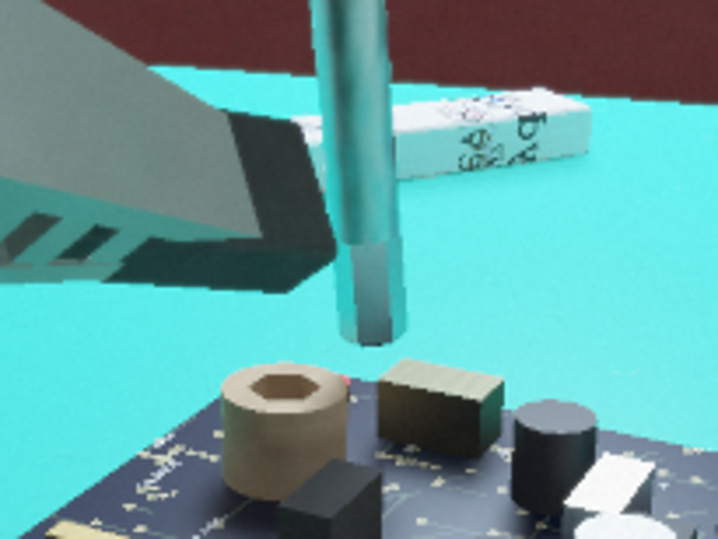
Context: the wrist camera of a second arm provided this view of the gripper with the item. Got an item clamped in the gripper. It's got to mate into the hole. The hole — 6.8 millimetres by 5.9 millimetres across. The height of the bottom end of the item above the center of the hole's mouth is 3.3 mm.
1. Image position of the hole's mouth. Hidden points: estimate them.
[284, 387]
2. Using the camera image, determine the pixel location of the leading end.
[374, 337]
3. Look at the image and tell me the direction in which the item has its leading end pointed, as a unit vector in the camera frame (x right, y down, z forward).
[0.08, 0.92, 0.37]
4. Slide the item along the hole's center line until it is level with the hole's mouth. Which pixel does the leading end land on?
[373, 370]
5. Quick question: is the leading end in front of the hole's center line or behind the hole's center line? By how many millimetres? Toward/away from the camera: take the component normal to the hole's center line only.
4 mm behind
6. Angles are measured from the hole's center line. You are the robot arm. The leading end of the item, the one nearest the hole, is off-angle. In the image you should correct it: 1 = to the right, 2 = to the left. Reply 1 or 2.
2
